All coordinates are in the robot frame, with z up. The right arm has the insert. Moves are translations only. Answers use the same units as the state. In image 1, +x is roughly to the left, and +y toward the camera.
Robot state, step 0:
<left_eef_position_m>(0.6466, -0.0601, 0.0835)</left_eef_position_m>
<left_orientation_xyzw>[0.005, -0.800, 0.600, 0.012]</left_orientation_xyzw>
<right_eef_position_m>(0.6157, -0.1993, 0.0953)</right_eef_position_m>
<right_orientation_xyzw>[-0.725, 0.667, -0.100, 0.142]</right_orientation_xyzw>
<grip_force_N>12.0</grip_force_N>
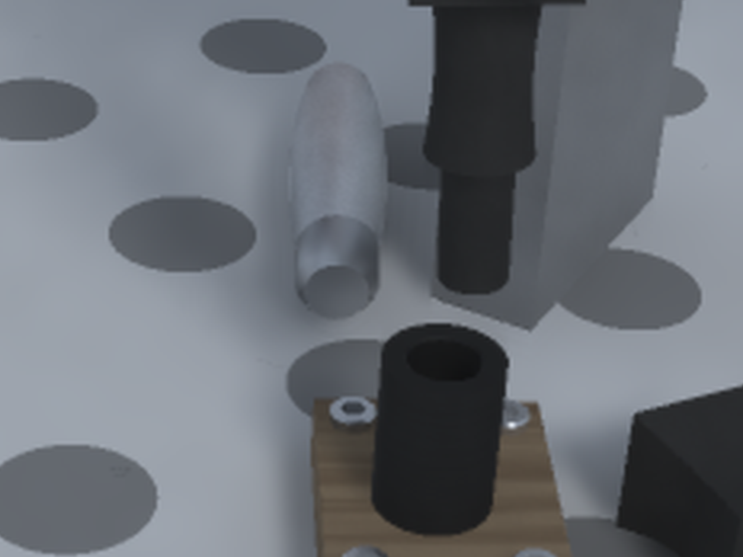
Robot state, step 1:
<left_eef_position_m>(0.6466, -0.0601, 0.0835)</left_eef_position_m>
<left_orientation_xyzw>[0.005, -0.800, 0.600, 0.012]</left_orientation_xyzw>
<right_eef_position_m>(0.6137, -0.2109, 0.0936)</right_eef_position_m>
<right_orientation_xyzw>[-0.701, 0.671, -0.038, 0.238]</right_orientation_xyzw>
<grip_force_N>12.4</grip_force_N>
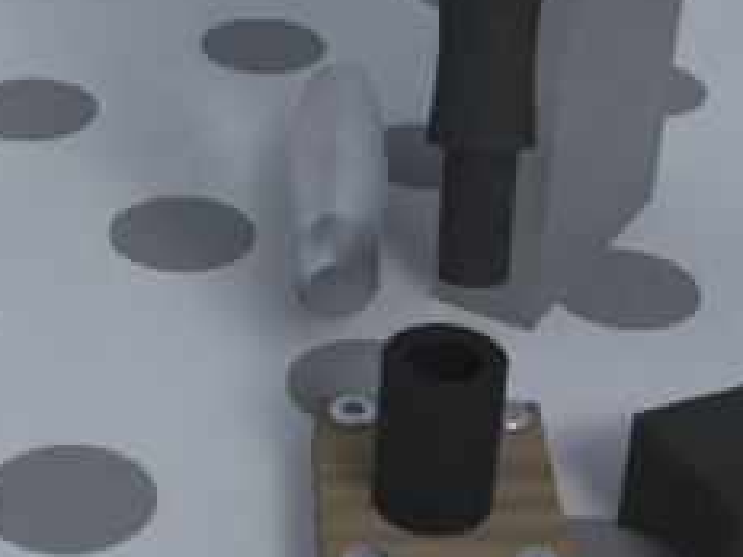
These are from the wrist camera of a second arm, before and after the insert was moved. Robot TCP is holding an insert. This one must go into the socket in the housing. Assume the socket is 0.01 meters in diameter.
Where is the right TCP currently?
(0.6137, -0.2109, 0.0936)
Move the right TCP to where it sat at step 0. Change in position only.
(0.0020, 0.0116, 0.0017)
